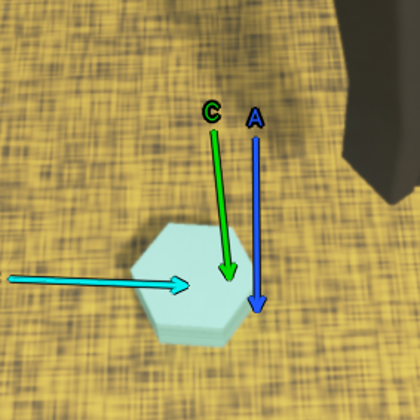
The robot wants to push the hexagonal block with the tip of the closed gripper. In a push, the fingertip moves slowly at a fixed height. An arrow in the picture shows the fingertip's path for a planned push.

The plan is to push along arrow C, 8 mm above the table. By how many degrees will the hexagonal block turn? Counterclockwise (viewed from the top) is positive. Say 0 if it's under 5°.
-47
